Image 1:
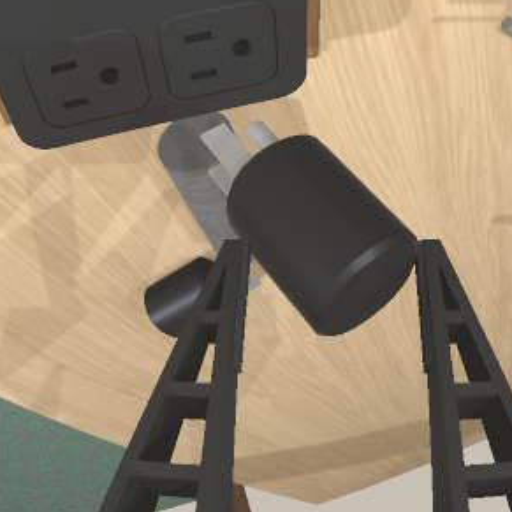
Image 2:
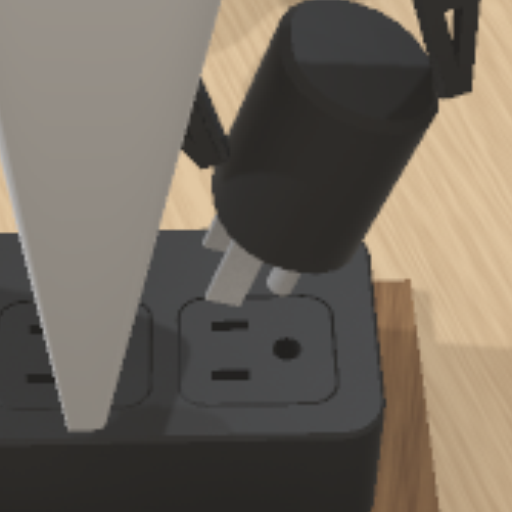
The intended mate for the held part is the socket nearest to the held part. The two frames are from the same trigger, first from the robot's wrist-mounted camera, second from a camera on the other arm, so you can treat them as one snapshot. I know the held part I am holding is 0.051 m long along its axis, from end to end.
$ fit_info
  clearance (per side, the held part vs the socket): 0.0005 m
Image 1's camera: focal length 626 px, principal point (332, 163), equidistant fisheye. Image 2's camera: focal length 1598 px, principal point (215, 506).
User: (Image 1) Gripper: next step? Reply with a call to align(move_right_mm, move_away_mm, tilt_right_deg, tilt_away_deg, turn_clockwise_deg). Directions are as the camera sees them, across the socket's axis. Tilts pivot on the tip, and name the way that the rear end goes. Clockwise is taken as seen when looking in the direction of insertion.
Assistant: align(2.9, -5.9, -20, -3, 1)

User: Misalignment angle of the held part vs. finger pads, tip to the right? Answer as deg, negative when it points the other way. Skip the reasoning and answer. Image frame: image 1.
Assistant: -38

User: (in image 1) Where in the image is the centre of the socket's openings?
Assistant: (220, 52)

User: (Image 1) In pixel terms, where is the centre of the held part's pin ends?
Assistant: (233, 138)

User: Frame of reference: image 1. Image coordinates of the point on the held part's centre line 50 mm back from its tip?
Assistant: (366, 286)

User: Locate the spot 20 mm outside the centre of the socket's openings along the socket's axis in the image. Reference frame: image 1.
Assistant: (235, 103)

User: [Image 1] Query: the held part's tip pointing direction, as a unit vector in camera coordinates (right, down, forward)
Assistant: [-0.61, -0.62, 0.50]

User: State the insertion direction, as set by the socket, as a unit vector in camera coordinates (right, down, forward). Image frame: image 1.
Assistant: [-0.31, -0.73, 0.61]

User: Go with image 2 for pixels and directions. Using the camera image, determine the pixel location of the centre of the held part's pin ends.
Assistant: (247, 280)

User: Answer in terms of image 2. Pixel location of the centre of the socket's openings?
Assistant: (256, 349)

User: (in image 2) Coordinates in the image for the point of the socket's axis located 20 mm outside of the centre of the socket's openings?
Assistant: (258, 276)

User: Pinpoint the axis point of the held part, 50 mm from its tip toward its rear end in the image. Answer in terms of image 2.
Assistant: (359, 65)

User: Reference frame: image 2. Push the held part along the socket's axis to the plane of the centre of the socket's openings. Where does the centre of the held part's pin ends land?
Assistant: (246, 373)

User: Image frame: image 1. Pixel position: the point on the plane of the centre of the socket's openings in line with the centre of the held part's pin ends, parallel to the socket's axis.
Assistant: (214, 71)

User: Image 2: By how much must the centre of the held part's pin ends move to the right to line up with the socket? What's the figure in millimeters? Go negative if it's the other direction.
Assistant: 2

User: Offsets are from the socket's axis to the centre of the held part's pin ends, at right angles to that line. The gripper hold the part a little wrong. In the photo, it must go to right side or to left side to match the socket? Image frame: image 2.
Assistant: Right side
